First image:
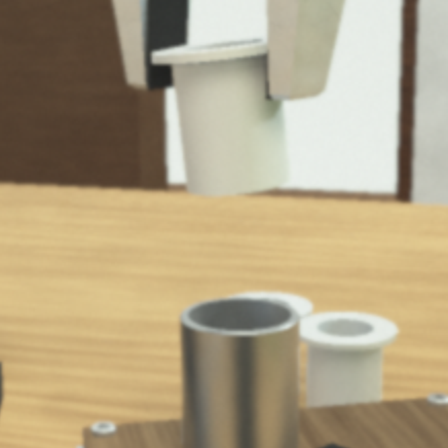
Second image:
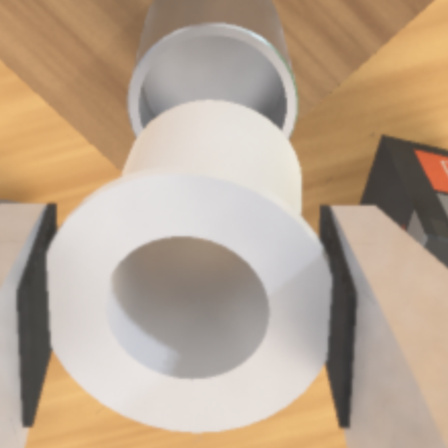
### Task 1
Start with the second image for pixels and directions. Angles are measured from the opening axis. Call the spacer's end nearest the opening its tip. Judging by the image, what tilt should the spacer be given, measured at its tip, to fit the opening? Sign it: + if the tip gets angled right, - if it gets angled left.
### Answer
-5.3°
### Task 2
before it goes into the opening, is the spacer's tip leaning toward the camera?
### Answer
yes
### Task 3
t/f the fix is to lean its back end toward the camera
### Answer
true
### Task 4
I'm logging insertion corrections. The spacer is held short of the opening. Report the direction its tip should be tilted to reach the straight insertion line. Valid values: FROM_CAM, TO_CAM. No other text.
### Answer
FROM_CAM
